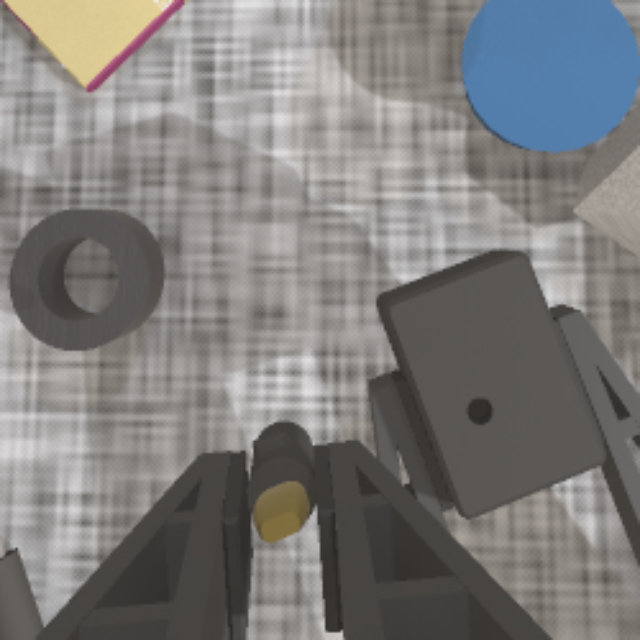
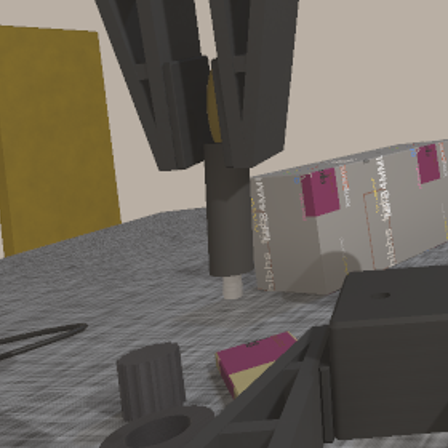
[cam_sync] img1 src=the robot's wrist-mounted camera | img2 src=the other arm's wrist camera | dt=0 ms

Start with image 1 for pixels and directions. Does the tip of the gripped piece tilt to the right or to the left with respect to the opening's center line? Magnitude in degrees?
left, 0.4°
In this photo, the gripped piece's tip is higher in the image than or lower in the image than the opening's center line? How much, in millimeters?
lower, 5.0 mm
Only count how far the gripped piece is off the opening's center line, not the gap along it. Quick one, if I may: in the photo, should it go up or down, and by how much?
Up, 5.0 mm
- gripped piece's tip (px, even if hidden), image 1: (284, 444)
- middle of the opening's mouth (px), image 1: (480, 411)
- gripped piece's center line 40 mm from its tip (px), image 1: (281, 508)
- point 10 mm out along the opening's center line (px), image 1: (490, 421)
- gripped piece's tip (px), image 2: (233, 296)
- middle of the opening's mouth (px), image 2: (380, 295)
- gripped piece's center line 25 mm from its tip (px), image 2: (227, 178)
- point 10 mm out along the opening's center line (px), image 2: (377, 246)
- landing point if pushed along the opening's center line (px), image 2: (233, 297)
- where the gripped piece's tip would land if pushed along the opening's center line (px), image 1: (284, 444)
